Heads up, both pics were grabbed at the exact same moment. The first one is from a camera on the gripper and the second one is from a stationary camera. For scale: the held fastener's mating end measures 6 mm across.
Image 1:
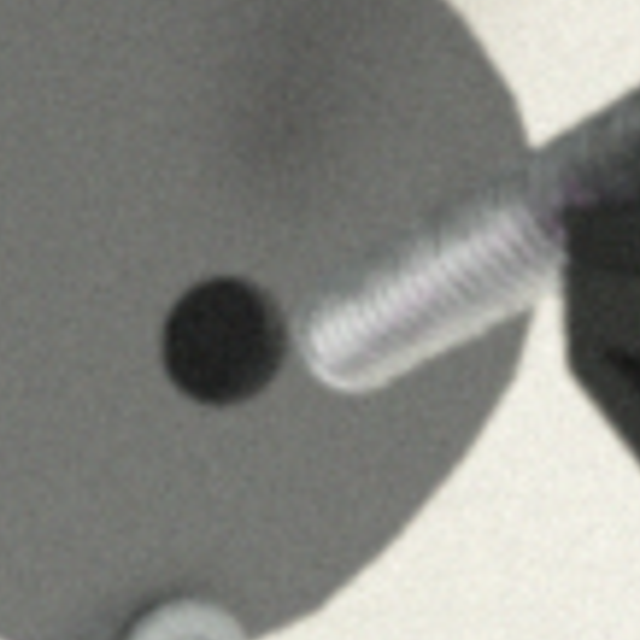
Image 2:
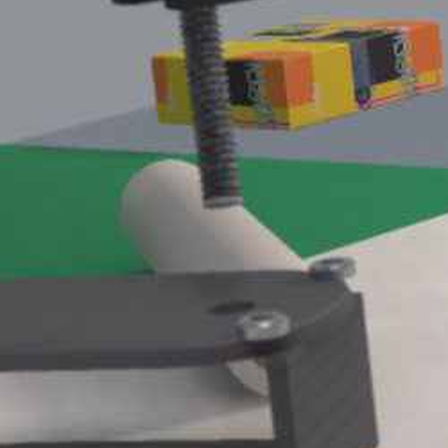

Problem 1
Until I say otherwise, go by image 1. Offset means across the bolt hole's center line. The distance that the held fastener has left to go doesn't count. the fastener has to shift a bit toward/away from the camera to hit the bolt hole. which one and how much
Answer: toward, 1 mm

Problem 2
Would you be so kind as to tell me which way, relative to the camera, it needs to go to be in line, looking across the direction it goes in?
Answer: Toward the camera

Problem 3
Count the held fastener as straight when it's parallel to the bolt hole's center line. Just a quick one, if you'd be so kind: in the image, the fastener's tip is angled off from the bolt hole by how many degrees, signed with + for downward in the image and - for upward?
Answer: +20°

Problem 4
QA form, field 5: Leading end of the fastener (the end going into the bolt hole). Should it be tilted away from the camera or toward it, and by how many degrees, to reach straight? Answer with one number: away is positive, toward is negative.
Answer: 3°

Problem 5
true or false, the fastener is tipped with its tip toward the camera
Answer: true

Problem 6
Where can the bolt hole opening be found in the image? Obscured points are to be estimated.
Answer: (224,340)

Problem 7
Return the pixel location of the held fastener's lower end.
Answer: (347,333)

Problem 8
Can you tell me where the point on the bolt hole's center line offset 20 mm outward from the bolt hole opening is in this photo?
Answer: (370,373)

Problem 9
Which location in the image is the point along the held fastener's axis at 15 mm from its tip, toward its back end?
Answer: (508,241)

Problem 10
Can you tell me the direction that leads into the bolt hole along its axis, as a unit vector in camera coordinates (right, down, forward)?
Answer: [-0.54, 0.03, 0.84]

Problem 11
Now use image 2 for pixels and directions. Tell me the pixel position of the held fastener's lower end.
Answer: (223,205)

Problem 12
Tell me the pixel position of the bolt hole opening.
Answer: (230,308)

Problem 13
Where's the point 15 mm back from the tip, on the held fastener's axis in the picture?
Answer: (209,100)

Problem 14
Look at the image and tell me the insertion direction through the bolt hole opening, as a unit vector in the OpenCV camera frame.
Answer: [0.11, 0.99, 0.12]

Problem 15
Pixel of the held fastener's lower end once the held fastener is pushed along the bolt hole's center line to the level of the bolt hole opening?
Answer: (234,304)

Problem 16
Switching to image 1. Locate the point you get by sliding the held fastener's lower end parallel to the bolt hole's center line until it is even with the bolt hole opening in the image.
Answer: (246,314)

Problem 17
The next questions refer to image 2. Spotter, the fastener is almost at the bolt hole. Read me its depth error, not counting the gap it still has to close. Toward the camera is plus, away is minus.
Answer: -2 mm

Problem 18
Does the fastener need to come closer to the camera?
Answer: Yes.
